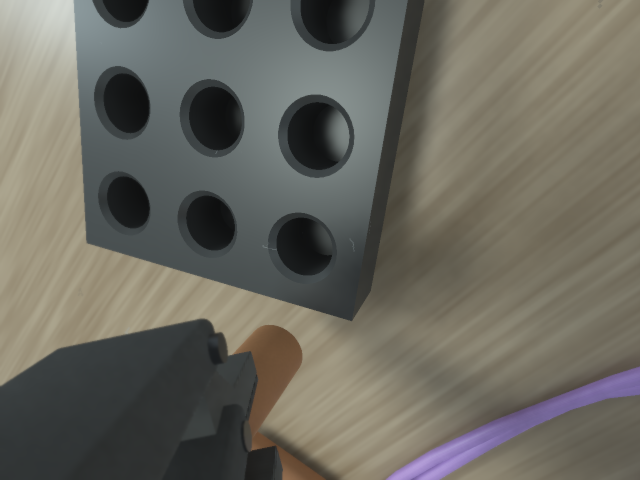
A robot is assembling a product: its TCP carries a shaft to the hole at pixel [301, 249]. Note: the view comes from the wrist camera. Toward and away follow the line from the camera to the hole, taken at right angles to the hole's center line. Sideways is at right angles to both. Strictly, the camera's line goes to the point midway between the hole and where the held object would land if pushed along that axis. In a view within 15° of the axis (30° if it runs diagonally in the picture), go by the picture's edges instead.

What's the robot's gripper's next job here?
Move the shaft 1.54 cm toward the top of the picture and 2.40 cm to the near side. Then guide it straight in.
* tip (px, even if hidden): (278, 346)
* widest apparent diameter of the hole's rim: 61 px
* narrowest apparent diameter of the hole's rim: 54 px
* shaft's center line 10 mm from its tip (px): (262, 366)
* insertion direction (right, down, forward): [0.34, -0.27, 0.90]
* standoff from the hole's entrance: 0.68 cm
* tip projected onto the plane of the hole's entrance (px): (288, 335)
